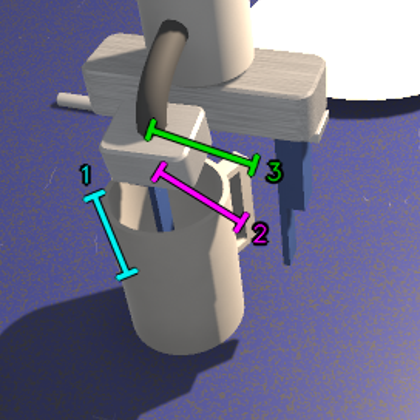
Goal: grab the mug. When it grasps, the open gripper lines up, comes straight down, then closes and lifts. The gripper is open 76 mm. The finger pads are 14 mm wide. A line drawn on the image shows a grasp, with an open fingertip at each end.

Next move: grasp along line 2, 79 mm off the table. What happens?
It's held firmly, and lifts cleanly.
